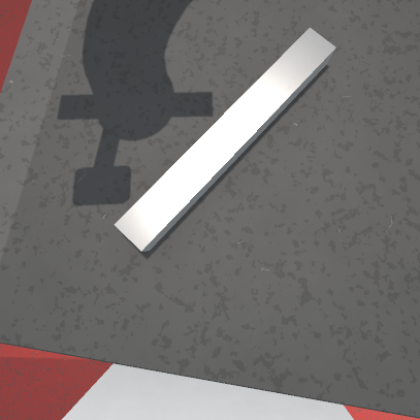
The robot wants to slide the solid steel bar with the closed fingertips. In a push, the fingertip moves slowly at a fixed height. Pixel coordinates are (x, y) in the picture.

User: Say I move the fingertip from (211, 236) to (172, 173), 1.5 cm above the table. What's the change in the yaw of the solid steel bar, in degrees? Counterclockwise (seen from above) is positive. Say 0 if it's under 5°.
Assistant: -17
